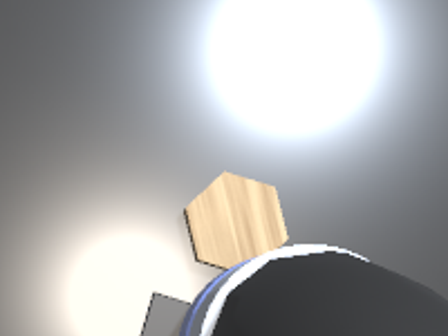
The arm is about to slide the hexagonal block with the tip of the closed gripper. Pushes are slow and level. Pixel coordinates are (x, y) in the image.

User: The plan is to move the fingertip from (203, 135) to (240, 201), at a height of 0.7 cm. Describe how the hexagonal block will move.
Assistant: It slides, and turns clockwise by about 20° (seen from above).
